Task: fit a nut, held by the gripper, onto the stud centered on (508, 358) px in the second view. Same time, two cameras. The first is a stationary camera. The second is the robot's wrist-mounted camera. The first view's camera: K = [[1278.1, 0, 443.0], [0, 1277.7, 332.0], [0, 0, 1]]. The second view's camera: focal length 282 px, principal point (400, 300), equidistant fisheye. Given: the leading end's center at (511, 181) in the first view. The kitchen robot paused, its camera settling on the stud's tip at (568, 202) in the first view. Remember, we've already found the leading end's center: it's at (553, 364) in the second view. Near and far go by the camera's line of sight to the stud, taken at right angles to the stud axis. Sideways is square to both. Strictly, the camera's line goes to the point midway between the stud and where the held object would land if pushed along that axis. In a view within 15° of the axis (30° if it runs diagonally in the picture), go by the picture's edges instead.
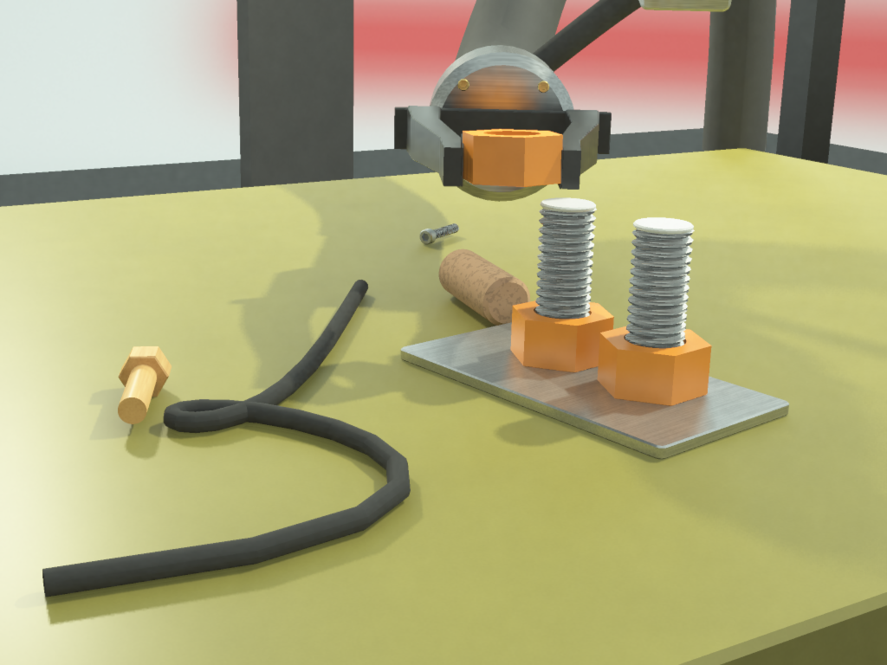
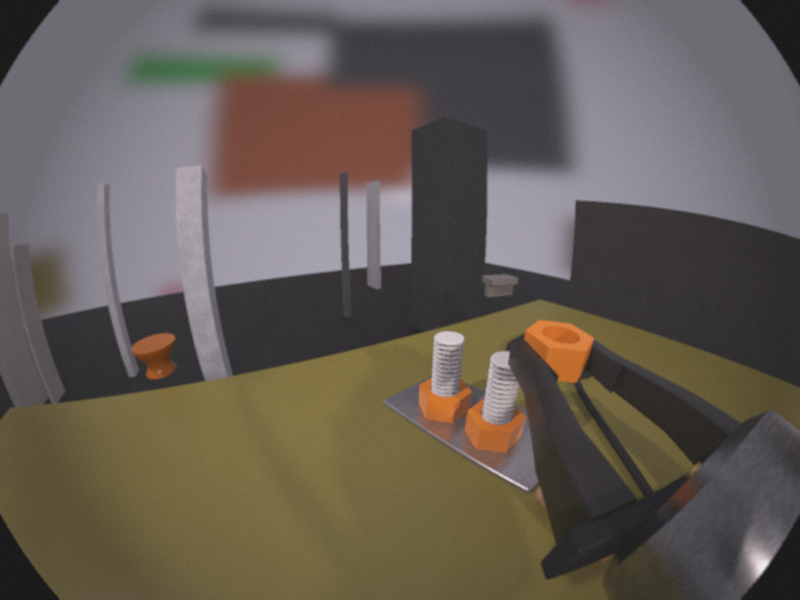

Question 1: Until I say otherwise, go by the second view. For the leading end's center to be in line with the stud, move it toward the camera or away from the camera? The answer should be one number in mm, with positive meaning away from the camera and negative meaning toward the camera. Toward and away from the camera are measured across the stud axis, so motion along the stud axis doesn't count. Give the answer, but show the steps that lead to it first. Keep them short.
The second view: leading end at (553, 364), stud at (508, 358)
The first view: leading end at (511, 181), stud at (568, 202)
Let g be the gap along the axis, d the offset away from the second view's camera, and s the offset to the right in the second view
s ≈ 25.1 mm
In the second view it looks 0.3 mm out along the axis: 0.9 g + 0.44 d - 0.04 s = 0.3
In the first view it looks 6.8 mm out along the axis: 0.98 g - 0.17 d + 0.07 s = 6.8
Solving: g = 4.2 mm, d = -5.6 mm
Answer: 5.6
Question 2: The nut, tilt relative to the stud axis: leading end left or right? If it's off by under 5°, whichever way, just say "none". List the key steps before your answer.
Leading end at (553, 364)
10 mm back along its center line: (558, 346)
If it were straight, that would be at (557, 346)
The difference has a component of 0.7 px right
At about 1.89 px/mm, that's 0.7 / 1.89 = 0.4 mm
Its rear end leans asin(0.4 / 10) = 2° that way, so its leading end points left
Answer: none
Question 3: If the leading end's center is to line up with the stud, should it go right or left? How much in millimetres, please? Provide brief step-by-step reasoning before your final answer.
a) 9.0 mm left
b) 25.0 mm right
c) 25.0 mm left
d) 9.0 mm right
Leading end at (553, 364), stud at (508, 358)
Gap along the axis ≈ 4.1 mm
Pushed straight on, it lands at (551, 371)
Its miss has a component of 45.3 px right
Scale that way ≈ 1.81 px/mm
Offset = 45.3 / 1.81 = 25.0 mm
Answer: c
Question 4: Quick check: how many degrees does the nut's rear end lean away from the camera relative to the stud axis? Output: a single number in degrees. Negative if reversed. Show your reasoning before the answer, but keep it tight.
If it were straight, the nut would be seen about 64° from end-on
It's seen about 62° from end-on
Its rear end leans 64 - 62 = 2° toward the camera, so its leading end points away from the camera
Answer: -2
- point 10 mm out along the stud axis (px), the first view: (569, 173)
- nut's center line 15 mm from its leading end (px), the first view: (511, 138)
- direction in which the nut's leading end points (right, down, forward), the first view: [-0.01, 0.97, 0.23]
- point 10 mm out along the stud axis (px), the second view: (510, 342)
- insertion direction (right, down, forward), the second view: [0.00, 0.96, 0.27]
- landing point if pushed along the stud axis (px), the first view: (510, 192)
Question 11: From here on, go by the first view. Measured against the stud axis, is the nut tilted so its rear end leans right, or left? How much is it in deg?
left, 1°
